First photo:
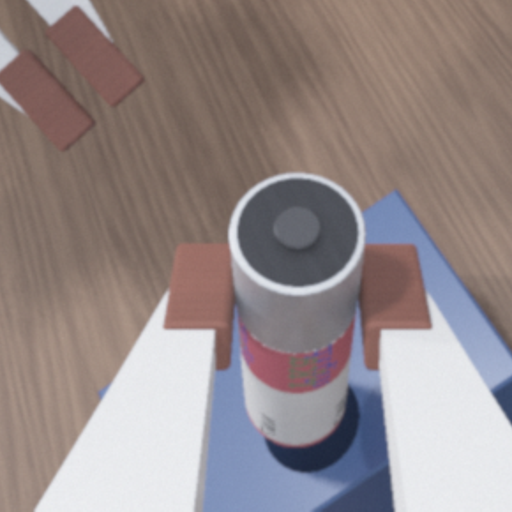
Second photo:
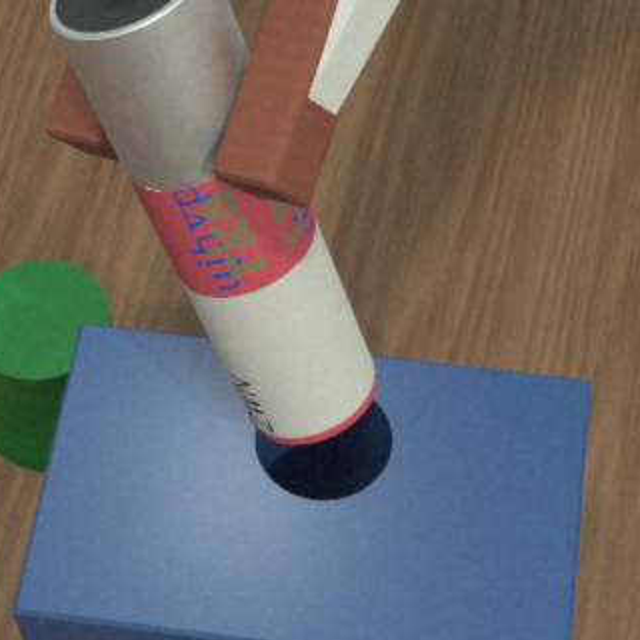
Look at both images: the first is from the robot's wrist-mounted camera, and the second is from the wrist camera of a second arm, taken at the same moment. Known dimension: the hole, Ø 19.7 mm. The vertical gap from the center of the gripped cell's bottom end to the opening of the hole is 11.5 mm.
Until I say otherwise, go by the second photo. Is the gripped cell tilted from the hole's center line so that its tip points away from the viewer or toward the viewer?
Toward
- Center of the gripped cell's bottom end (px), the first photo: (295, 397)
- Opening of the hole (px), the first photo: (310, 420)
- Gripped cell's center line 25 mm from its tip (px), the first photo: (296, 344)
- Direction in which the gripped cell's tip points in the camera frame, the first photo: [0.00, 0.57, 0.82]
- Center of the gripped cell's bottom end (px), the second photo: (313, 394)
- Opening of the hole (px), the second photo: (323, 439)
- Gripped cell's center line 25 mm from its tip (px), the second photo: (252, 260)
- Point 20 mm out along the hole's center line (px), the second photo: (324, 362)
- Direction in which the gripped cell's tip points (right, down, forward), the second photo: [0.33, 0.57, 0.75]
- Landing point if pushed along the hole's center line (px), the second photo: (313, 437)
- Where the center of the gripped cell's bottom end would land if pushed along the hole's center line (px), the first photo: (317, 416)
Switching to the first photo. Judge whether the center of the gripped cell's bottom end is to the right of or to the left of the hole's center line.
Right
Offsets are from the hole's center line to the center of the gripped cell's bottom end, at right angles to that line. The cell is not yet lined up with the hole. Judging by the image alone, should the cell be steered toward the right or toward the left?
Toward the left
